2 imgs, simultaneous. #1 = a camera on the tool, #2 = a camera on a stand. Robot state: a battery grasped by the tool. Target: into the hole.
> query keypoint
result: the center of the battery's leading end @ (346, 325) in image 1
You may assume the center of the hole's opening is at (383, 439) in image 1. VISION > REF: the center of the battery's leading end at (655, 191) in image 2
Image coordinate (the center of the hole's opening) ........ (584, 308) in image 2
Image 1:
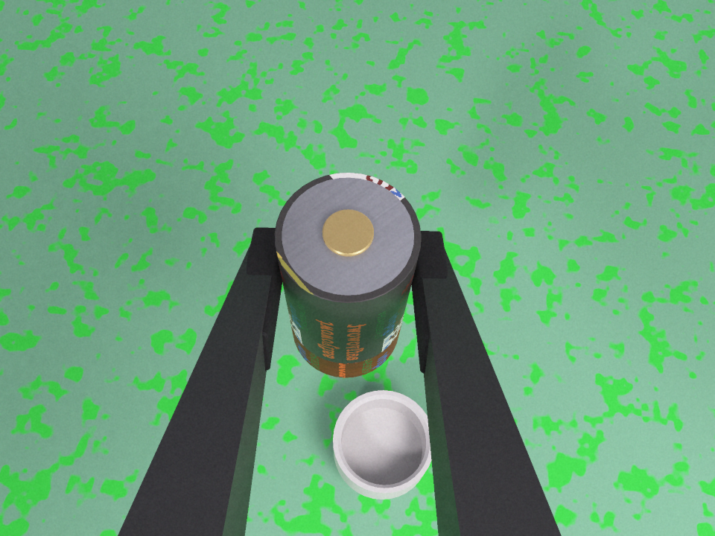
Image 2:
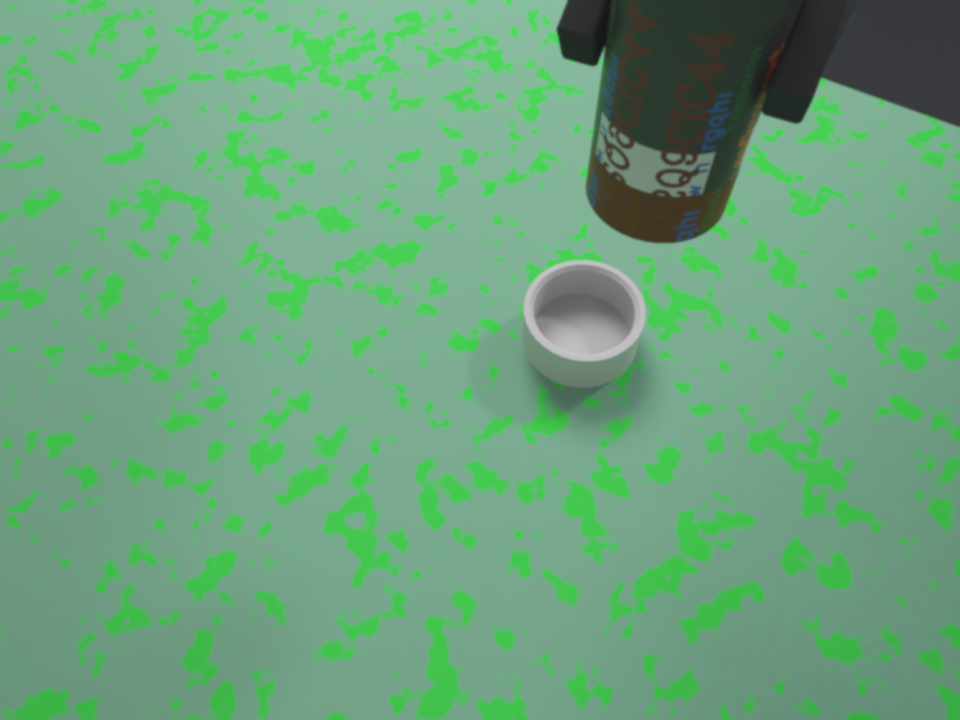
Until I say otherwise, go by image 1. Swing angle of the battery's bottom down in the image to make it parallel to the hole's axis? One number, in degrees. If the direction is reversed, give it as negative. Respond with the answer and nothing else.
2

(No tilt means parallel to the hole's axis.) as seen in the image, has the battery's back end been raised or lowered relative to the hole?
it's been lowered.

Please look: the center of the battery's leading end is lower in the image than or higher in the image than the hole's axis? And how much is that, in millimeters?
higher, 17.1 mm
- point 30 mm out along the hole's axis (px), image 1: (388, 422)
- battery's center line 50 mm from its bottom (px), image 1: (347, 255)
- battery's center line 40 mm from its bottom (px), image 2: (693, 40)
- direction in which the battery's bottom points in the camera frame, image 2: [0.00, 0.53, 0.85]
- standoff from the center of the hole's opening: 81.8 mm
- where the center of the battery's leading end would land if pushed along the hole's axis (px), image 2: (612, 364)
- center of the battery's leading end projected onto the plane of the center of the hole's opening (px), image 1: (344, 398)

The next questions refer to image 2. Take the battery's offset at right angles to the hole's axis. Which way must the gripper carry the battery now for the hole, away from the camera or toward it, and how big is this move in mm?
Away from the camera, 19.7 mm.
